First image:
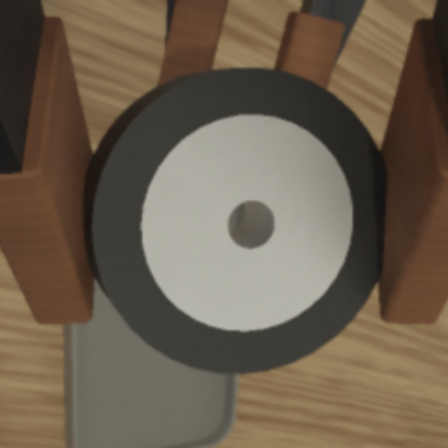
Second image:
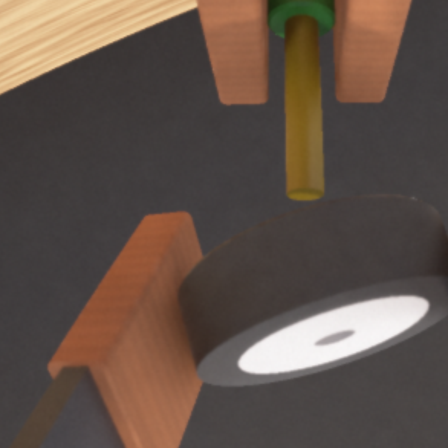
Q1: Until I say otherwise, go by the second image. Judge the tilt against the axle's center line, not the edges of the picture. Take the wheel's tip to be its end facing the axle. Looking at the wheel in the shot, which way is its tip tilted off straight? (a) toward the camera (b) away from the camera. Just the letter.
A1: b
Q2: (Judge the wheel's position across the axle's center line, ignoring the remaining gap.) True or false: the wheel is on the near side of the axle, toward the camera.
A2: False
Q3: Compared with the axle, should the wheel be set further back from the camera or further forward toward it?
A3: Further forward
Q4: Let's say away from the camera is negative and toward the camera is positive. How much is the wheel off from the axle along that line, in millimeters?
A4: -2.9 mm
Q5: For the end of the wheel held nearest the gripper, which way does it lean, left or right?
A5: right
